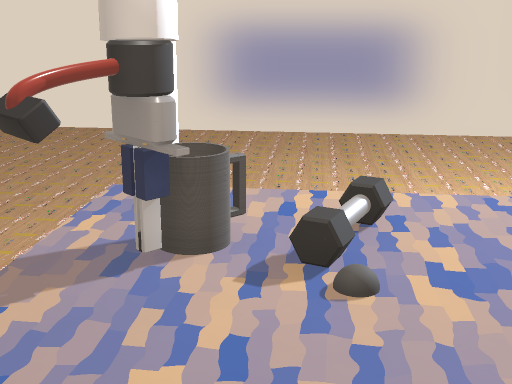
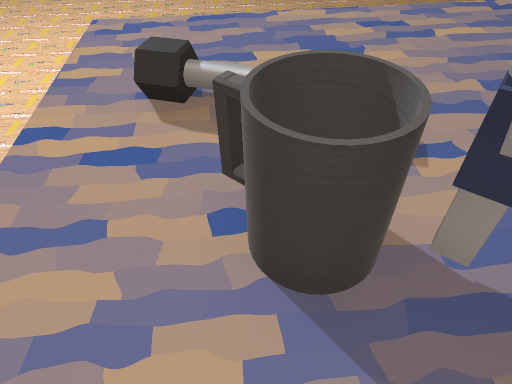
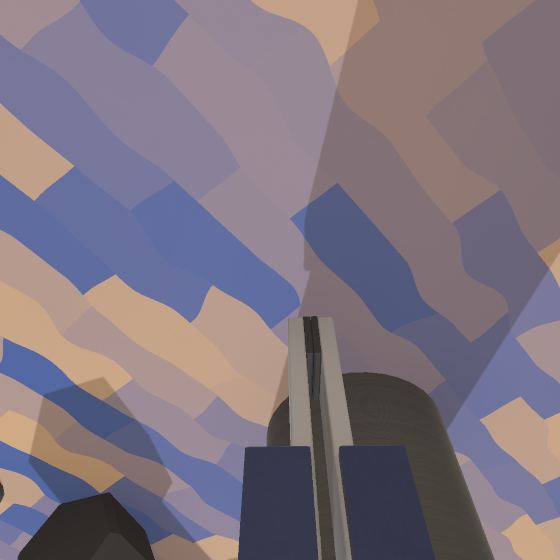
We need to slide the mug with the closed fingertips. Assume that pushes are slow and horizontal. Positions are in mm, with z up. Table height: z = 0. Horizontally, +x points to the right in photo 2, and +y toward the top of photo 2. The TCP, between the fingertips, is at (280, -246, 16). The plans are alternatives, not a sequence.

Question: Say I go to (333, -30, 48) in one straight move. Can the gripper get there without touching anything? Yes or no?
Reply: Yes

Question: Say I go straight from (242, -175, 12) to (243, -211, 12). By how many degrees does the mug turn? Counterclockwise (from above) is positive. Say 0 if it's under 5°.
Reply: -29

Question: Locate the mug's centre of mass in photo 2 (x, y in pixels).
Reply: (309, 181)

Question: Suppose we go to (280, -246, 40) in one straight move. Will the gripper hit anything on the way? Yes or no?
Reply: No

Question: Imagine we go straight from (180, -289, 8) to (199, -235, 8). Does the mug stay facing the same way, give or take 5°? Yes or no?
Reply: Yes

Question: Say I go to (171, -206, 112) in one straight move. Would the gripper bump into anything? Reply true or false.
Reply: true
